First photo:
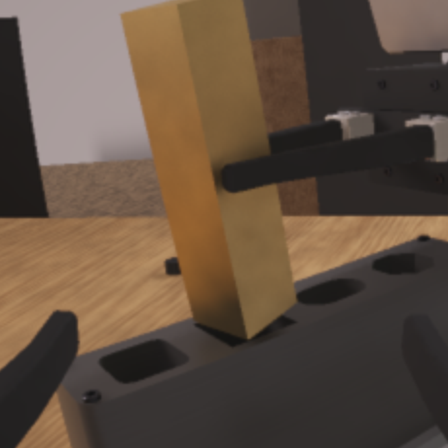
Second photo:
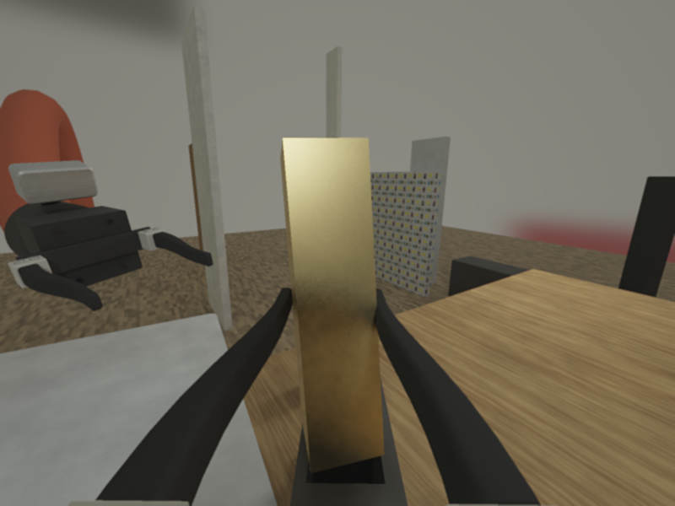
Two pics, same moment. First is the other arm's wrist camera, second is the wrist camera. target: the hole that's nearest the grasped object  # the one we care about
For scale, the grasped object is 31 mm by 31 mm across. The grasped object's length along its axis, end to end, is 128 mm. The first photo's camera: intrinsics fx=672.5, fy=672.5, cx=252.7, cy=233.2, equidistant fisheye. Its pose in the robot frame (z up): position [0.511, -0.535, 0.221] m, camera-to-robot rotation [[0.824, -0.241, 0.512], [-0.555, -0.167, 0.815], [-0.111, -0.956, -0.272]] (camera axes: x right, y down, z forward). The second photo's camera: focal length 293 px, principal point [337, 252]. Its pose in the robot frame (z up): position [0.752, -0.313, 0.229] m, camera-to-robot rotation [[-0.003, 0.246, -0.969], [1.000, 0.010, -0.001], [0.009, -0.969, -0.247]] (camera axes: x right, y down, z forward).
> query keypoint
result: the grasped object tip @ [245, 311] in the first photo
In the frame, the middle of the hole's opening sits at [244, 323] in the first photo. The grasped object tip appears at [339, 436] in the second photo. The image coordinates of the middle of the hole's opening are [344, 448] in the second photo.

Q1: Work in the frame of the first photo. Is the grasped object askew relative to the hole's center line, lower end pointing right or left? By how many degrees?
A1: right, 4 degrees
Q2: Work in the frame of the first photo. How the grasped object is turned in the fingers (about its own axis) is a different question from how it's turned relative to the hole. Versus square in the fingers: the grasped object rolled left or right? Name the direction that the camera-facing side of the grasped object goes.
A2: right
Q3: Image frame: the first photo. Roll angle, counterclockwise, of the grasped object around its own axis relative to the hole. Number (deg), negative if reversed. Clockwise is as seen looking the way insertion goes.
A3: 13
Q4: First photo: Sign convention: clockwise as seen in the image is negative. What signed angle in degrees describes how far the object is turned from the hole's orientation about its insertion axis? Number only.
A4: 13
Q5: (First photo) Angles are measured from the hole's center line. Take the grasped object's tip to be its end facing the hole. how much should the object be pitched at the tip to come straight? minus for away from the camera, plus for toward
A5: +8°
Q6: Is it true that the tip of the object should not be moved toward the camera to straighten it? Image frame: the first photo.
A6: No
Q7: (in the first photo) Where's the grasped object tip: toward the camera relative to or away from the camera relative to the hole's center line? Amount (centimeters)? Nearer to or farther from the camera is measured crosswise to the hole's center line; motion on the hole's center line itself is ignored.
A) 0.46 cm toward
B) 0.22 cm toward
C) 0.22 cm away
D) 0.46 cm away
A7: B
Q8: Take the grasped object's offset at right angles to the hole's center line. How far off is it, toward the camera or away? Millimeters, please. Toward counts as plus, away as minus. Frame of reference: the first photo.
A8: +2.2 mm
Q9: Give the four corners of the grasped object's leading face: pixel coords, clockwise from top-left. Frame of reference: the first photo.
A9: [193, 321], [242, 287], [297, 302], [248, 339]
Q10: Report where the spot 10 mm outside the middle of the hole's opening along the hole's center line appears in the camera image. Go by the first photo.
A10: [241, 301]
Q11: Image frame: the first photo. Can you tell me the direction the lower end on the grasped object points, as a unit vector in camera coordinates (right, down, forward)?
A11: [0.18, 0.90, 0.40]
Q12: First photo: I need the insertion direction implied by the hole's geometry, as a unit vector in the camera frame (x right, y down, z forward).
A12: [0.11, 0.96, 0.27]
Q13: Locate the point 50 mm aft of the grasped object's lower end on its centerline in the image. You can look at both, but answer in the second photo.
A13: [332, 332]
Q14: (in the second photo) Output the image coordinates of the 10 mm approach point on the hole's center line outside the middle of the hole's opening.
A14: [345, 430]
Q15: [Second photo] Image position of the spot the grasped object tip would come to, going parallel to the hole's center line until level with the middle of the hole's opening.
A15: [339, 447]
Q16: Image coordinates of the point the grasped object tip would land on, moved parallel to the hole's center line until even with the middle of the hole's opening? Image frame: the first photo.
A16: [246, 325]
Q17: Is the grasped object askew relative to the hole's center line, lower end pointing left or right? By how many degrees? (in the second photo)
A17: right, 4 degrees
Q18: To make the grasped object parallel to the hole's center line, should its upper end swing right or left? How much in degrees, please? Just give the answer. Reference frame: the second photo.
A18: right, 4 degrees
